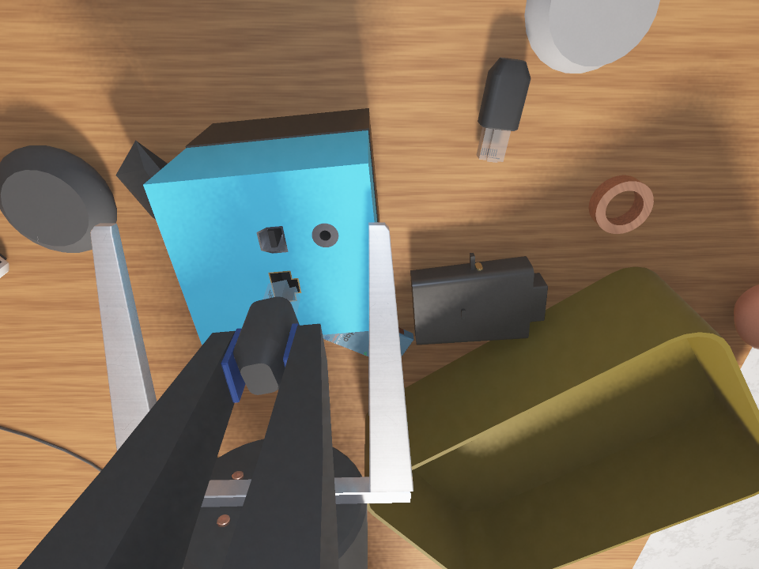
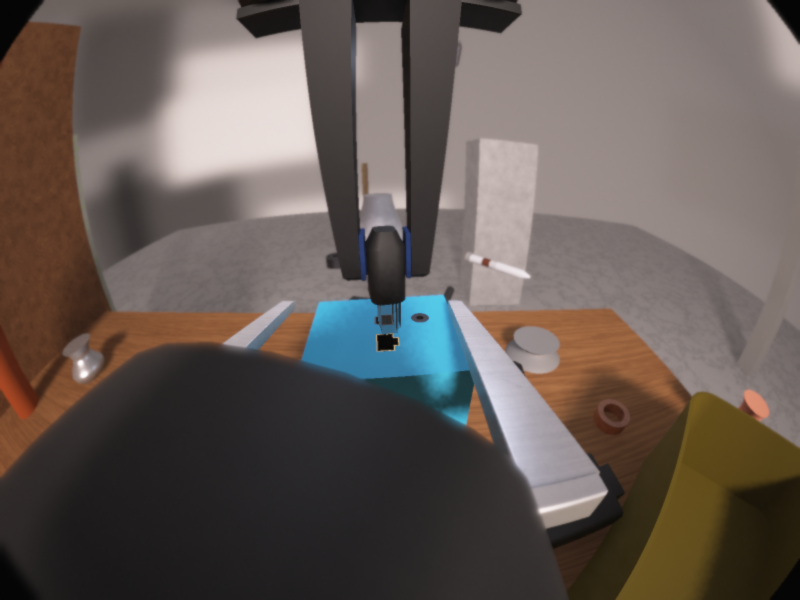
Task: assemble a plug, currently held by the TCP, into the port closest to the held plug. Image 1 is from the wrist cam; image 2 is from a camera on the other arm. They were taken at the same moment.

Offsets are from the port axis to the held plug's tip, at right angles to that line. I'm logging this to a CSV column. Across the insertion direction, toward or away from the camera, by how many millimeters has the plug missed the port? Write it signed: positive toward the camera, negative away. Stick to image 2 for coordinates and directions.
-1.1

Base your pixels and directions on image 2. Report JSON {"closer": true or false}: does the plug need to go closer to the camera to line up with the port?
{"closer": true}

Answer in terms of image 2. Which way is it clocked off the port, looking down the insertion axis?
Counterclockwise

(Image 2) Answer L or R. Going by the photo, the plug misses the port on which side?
R

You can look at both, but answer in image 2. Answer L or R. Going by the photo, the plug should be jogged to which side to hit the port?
L
